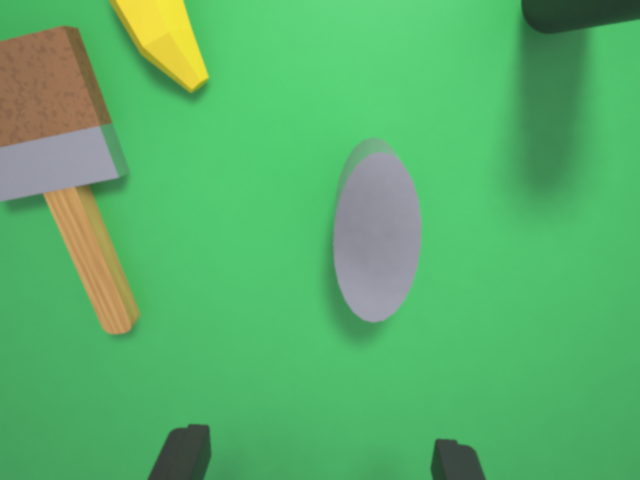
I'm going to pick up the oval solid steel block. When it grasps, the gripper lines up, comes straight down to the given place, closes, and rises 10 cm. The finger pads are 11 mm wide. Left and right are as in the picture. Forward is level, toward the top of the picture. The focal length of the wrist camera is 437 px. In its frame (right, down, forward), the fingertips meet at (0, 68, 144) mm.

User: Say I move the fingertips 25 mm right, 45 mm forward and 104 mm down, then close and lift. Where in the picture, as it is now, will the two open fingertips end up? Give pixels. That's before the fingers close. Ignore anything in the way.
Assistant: (305, 215) and (449, 221)

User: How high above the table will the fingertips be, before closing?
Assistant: 13 mm

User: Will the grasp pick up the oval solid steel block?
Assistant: Yes.

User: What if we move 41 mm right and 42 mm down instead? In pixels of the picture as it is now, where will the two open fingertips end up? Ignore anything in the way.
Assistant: (336, 364) and (512, 373)

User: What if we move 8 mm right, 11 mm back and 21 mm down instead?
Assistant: (249, 420) and (440, 431)
